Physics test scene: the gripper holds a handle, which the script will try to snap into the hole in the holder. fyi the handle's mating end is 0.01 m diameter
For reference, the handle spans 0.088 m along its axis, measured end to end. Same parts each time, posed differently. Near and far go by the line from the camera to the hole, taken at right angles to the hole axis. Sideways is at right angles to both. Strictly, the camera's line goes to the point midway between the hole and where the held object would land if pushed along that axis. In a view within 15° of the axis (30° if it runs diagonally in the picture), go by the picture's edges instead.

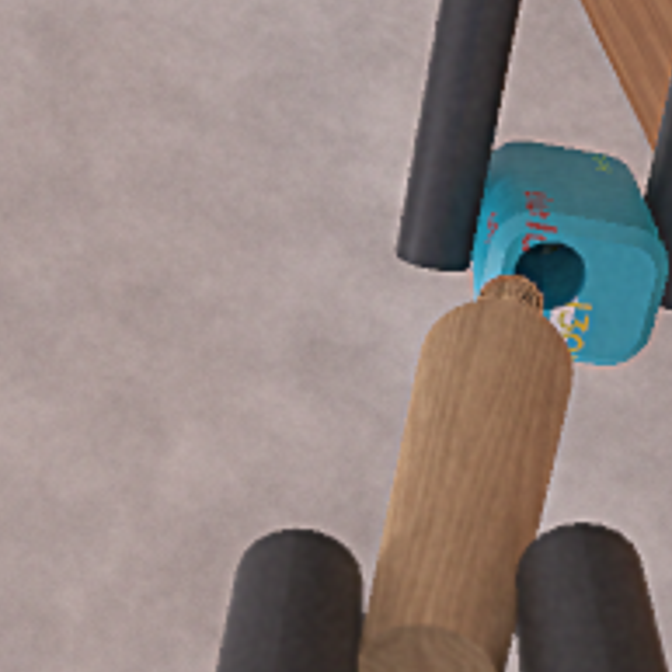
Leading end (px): (510, 304)
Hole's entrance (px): (549, 275)
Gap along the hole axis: 9.9 mm

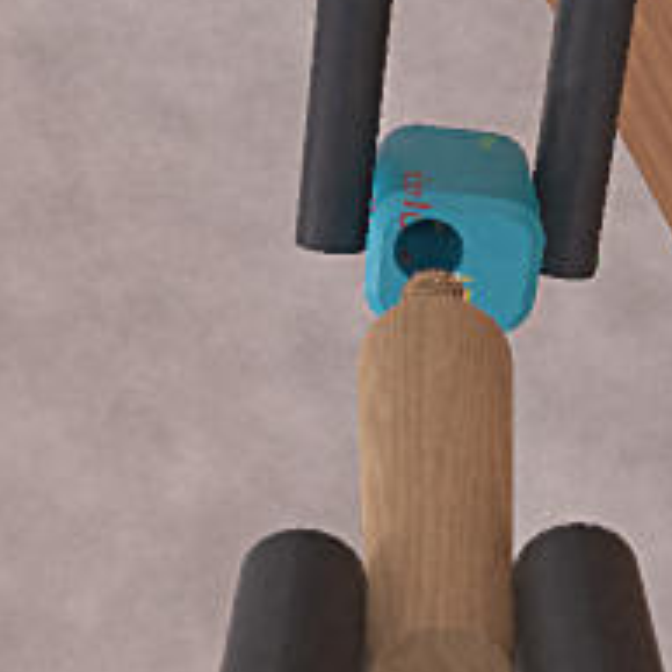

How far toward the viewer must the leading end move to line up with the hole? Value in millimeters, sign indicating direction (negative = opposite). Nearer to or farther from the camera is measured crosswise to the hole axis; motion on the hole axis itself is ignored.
0.0
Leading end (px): (433, 299)
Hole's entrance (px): (428, 251)
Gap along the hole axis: 18.7 mm

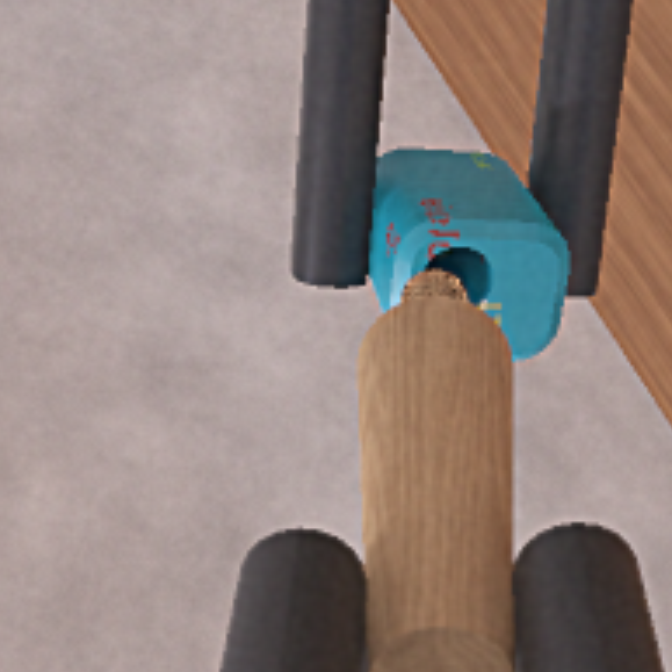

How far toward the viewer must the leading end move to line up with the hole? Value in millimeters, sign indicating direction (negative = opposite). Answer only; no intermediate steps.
-3.8
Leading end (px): (433, 299)
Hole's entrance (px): (457, 280)
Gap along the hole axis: 10.2 mm

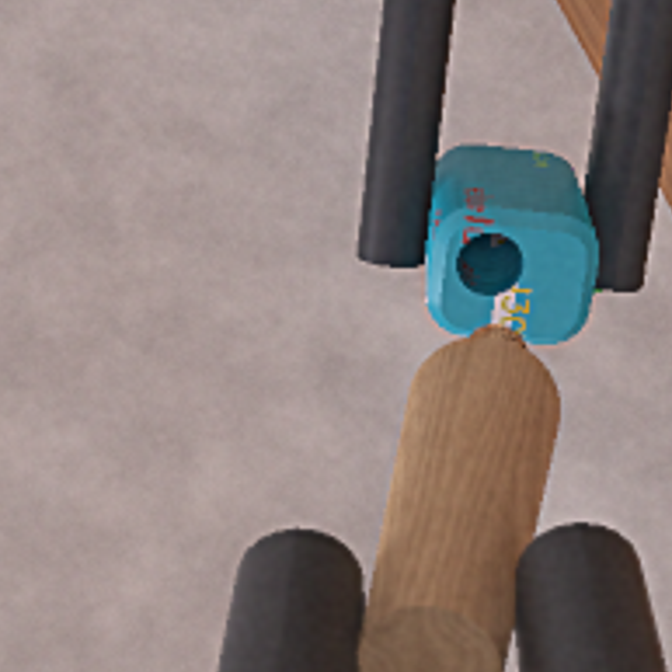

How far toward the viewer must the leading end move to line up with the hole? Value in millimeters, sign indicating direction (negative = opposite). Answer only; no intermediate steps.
2.6
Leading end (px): (495, 354)
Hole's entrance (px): (490, 264)
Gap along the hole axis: 29.4 mm

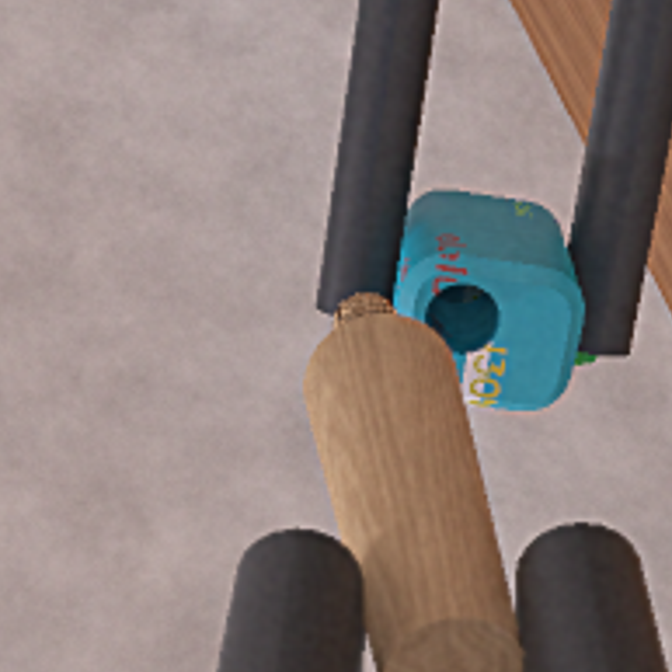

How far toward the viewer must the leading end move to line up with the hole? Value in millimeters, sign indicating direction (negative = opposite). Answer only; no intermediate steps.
-0.4
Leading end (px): (365, 323)
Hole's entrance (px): (462, 319)
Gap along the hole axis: 3.0 mm

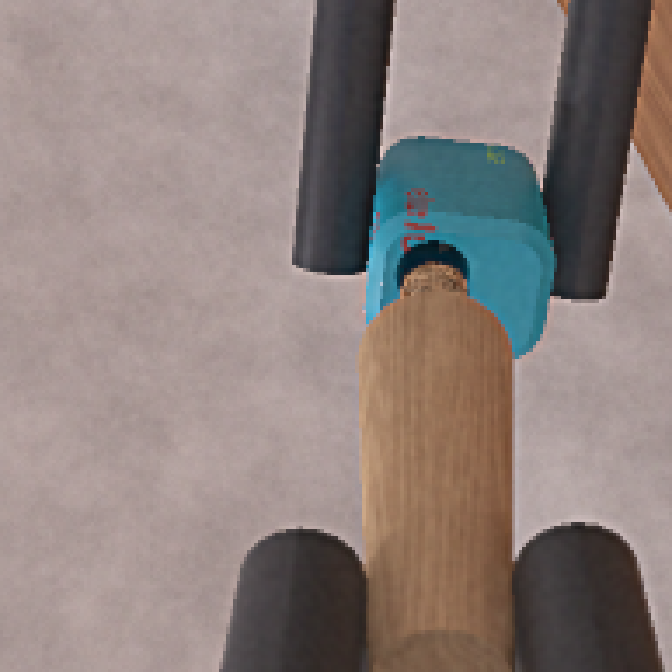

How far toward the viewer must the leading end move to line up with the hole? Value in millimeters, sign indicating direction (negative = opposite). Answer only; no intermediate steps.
-0.1
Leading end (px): (434, 292)
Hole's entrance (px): (433, 275)
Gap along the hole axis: 6.5 mm

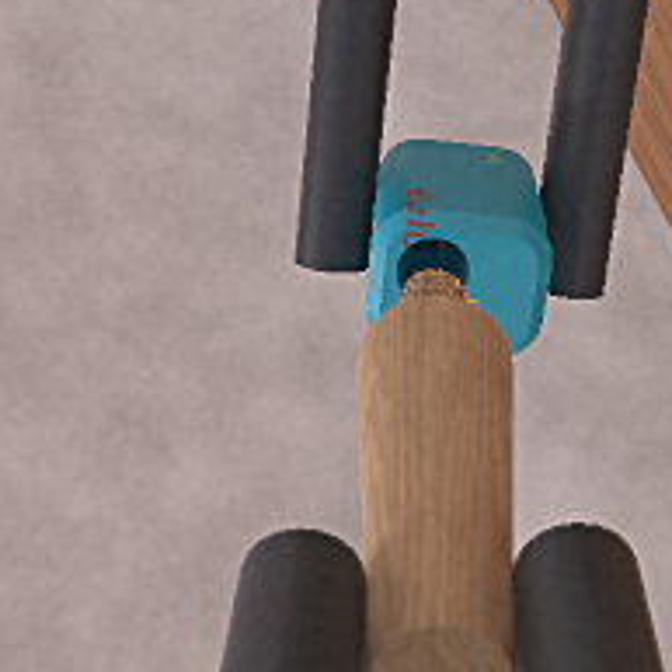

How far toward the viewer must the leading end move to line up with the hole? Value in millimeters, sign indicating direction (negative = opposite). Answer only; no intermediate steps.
0.0
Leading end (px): (433, 299)
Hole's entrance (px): (432, 272)
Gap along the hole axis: 10.3 mm
